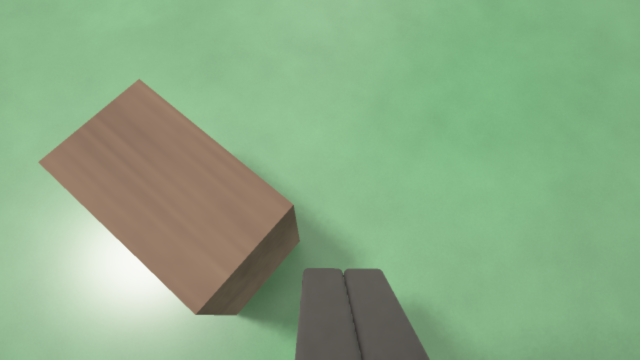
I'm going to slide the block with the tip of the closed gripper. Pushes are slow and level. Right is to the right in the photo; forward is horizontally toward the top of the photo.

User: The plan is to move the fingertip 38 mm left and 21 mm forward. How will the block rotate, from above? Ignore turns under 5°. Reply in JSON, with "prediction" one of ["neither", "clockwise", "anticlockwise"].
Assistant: {"prediction": "neither"}

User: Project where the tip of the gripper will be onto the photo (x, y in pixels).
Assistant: (235, 239)

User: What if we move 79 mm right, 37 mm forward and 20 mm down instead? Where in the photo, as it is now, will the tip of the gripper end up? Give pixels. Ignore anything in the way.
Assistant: (521, 212)

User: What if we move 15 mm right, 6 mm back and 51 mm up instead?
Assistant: (434, 321)

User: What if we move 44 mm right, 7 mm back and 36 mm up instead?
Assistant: (533, 324)
